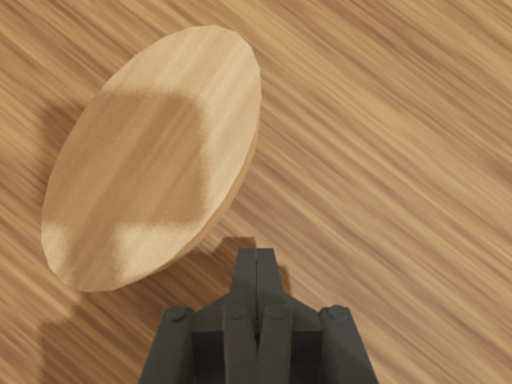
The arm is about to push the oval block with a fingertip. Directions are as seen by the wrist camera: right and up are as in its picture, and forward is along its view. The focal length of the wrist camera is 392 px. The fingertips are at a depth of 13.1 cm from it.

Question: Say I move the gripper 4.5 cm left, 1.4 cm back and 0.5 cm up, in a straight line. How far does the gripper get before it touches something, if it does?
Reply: About 1.6 cm
